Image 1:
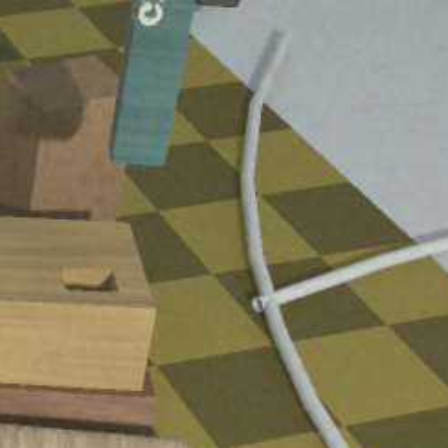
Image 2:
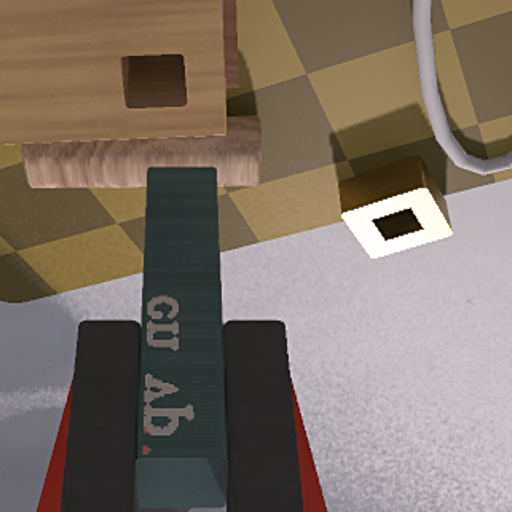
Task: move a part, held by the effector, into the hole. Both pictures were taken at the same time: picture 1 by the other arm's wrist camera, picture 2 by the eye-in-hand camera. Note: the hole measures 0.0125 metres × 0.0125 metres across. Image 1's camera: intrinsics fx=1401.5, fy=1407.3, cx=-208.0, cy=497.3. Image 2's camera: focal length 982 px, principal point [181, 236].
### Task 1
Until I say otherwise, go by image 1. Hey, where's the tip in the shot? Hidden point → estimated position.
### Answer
[136, 154]

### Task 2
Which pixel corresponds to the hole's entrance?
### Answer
[89, 280]

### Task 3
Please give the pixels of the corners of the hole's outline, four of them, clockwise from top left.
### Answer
[61, 268], [113, 270], [118, 292], [65, 290]

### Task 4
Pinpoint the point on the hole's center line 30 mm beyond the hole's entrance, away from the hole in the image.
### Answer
[107, 158]

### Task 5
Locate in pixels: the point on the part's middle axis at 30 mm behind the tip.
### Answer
[160, 18]

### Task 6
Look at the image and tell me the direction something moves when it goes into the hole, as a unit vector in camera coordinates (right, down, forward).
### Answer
[-0.02, 0.83, 0.55]

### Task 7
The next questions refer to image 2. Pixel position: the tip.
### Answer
[181, 193]

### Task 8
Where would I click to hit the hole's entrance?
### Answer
[154, 81]

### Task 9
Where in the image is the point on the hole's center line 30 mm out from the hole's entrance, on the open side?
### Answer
[147, 181]

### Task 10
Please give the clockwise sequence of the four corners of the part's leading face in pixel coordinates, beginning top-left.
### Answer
[146, 166], [217, 166], [215, 218], [148, 218]

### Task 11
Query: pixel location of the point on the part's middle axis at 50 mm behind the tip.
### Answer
[181, 432]

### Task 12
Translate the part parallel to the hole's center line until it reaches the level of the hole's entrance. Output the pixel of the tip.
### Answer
[184, 87]

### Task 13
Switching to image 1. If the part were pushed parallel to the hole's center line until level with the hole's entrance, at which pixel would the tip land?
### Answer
[115, 284]

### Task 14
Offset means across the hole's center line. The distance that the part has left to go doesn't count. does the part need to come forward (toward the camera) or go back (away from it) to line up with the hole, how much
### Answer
back, 0.6 mm

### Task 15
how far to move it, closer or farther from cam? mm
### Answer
farther, 0.6 mm

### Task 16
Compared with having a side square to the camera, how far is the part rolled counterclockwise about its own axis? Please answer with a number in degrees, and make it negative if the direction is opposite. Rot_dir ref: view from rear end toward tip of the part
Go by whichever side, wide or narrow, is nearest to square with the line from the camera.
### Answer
6.4

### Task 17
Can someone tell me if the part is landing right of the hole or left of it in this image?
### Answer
It's landing right of it.

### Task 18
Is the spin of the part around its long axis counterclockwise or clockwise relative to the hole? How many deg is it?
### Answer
Clockwise, 3.7 degrees

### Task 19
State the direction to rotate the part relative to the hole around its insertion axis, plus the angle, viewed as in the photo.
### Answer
counterclockwise, 3.7°
